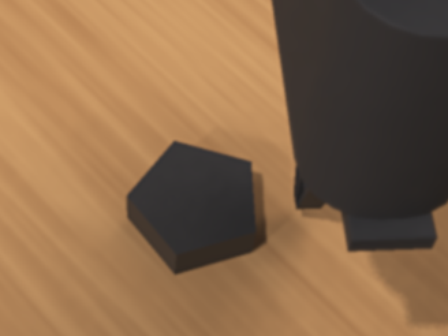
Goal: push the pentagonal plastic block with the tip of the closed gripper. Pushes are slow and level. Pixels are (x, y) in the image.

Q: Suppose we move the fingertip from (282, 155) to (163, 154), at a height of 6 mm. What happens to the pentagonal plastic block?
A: It slides, and turns counterclockwise by about 15° (seen from above).
